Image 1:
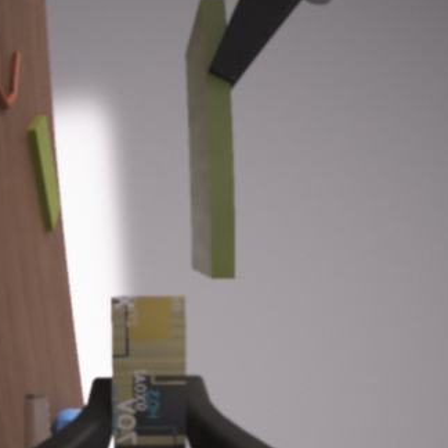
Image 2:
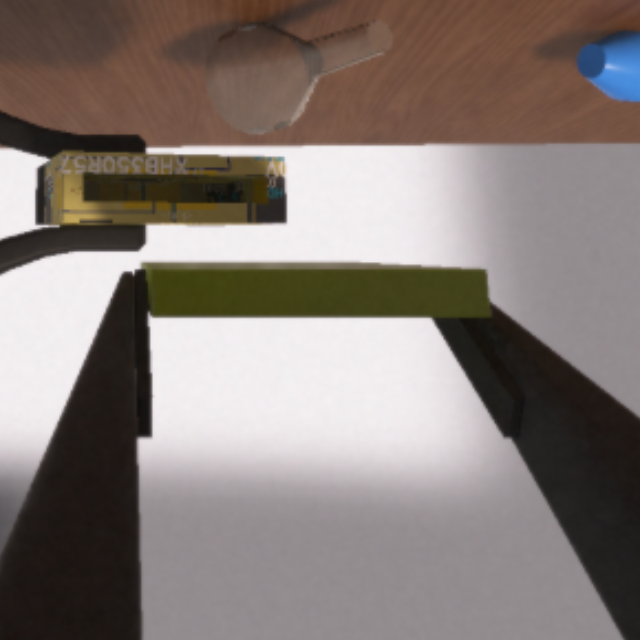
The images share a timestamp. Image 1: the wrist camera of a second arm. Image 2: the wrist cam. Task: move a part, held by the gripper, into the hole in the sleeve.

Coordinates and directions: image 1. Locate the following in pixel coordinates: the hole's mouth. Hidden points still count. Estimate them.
x=146, y=306

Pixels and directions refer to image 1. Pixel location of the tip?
x=210, y=273

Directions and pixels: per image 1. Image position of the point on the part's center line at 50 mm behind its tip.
x=206, y=117

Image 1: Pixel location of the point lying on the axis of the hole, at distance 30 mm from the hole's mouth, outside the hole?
x=145, y=204

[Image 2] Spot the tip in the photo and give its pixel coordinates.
x=241, y=275

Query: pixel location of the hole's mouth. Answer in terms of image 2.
x=177, y=188

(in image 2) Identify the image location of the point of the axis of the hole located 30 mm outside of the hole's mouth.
x=215, y=181

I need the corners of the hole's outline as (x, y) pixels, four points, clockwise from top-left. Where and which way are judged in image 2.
x=82, y=172, x=267, y=176, x=268, y=203, x=82, y=201

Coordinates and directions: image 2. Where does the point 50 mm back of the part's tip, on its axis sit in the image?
x=279, y=284

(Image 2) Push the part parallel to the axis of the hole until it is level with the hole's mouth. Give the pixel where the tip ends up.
x=225, y=273

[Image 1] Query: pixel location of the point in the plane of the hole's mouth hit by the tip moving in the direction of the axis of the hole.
x=210, y=309

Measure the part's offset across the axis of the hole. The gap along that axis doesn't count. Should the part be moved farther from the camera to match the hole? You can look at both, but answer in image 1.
No

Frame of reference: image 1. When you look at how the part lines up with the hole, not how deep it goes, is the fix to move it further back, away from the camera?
No

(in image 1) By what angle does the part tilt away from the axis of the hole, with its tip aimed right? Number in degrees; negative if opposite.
0

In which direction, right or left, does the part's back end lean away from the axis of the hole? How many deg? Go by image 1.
0 degrees

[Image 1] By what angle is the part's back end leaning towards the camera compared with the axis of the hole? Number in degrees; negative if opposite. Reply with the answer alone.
12

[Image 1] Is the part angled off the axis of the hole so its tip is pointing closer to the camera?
No

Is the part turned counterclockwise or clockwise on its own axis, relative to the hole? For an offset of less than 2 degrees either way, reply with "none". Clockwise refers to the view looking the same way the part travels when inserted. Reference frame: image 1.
none

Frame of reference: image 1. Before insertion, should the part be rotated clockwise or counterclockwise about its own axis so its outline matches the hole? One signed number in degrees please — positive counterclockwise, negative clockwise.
0

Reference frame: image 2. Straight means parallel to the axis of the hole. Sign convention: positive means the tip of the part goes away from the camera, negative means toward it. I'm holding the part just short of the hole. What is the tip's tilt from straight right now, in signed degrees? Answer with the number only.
12

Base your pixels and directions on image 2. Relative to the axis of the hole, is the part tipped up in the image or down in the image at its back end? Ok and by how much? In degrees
Up, 1 degree

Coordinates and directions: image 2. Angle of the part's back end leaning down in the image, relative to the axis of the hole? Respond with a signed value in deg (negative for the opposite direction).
-1
